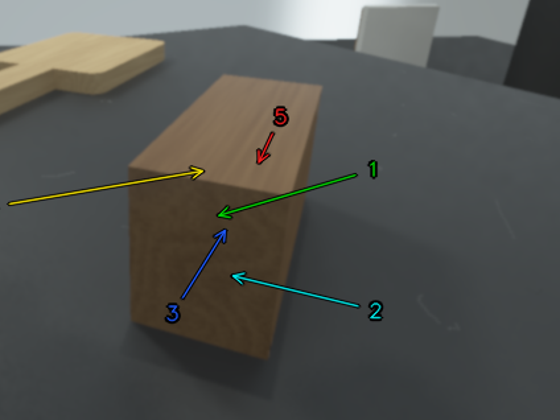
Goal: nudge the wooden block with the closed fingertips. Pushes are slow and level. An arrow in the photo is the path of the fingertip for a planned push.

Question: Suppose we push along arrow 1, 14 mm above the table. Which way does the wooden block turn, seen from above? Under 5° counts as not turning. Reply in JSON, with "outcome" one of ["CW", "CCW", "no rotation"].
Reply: {"outcome": "CCW"}
